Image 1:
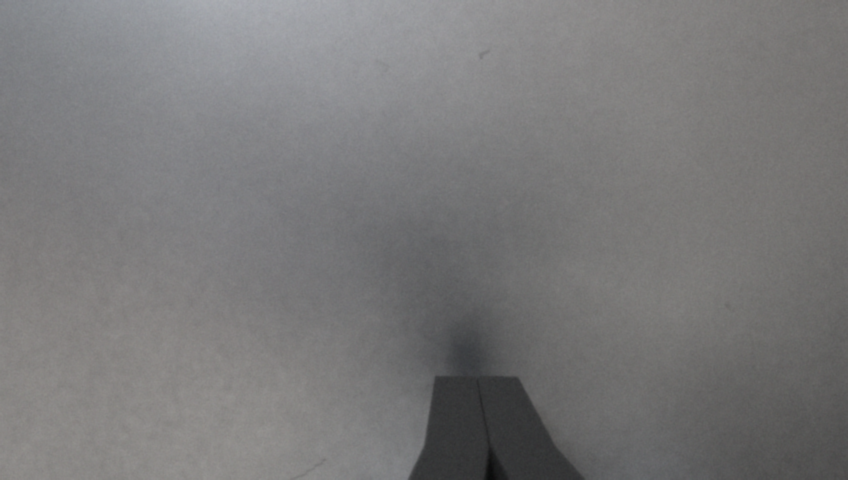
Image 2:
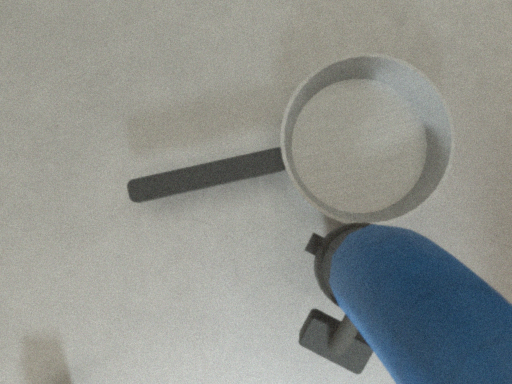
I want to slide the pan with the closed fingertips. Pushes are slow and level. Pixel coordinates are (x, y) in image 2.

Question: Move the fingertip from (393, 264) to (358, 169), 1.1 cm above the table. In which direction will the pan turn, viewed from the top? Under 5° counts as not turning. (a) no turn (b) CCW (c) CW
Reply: a
